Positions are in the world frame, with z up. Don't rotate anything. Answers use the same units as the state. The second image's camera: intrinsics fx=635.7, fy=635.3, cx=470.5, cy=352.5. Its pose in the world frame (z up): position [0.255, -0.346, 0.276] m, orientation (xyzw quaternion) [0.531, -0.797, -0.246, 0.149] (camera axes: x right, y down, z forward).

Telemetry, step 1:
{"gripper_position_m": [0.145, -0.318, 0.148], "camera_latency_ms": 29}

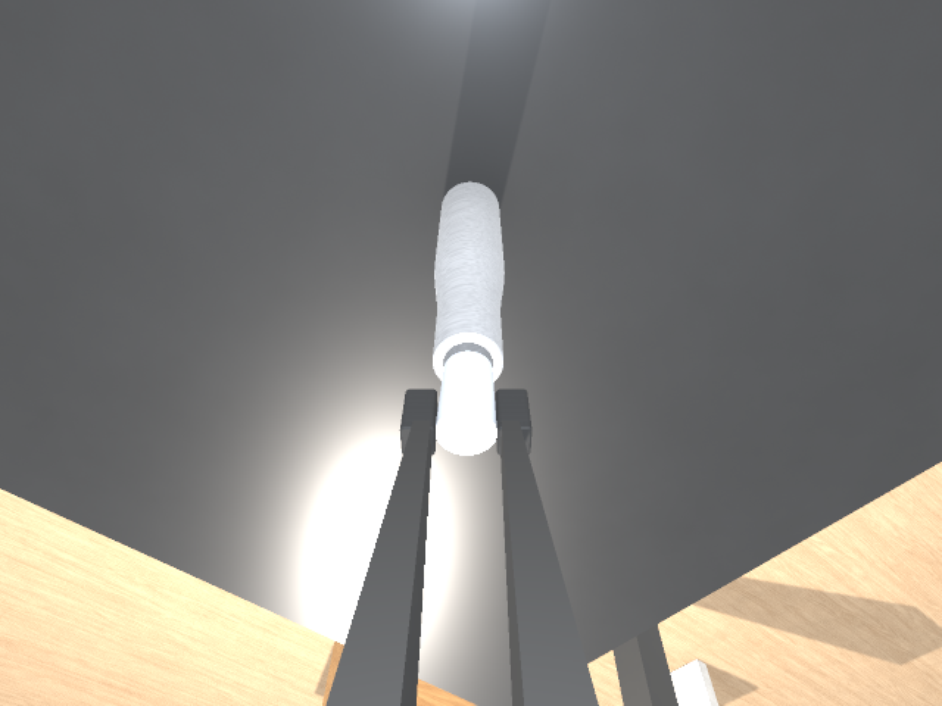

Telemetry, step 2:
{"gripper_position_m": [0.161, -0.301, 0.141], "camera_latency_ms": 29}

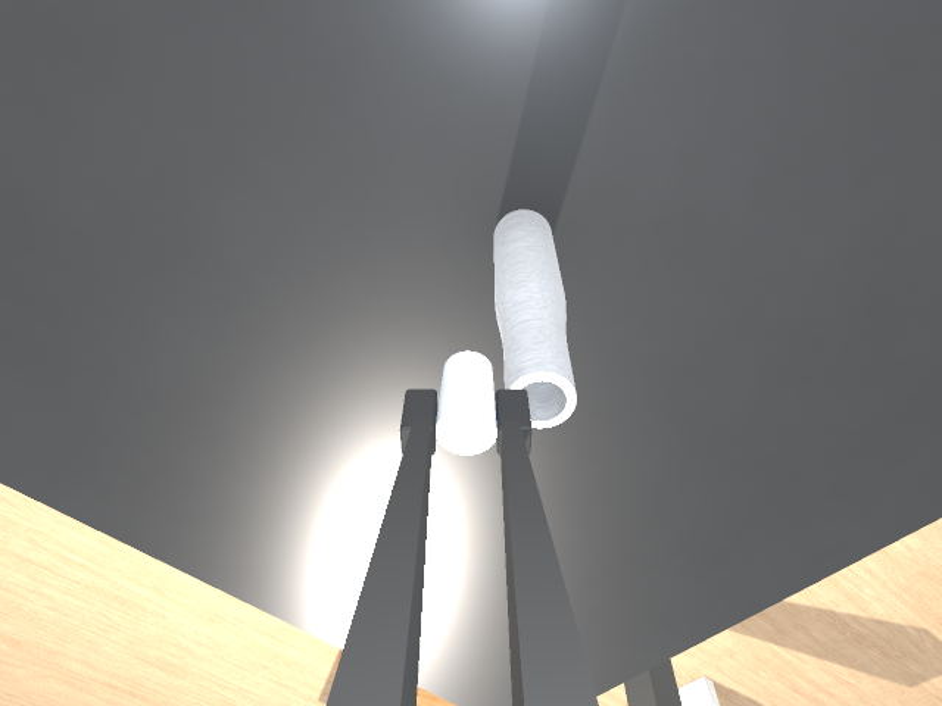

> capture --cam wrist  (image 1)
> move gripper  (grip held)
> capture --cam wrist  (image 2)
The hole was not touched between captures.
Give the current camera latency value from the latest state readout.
29 ms
